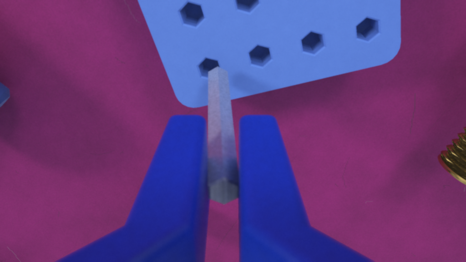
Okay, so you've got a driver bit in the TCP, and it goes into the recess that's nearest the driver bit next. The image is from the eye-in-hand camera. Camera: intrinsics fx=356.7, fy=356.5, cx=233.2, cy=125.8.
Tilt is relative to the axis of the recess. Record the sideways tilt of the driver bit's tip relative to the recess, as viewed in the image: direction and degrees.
Left, 3°

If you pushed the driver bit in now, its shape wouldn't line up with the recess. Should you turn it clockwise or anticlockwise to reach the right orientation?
Turn it anticlockwise.

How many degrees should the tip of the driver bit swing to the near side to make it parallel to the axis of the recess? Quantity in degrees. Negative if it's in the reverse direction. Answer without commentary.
1
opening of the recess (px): (209, 69)
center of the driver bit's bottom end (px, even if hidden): (218, 76)
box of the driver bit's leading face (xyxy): [209, 67, 226, 84]
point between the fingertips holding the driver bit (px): (223, 162)
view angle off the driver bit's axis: 24°
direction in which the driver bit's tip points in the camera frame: [-0.06, -0.53, 0.85]
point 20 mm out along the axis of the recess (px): (205, 98)
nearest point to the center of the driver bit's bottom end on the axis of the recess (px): (208, 75)
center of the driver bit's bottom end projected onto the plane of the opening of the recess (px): (218, 69)
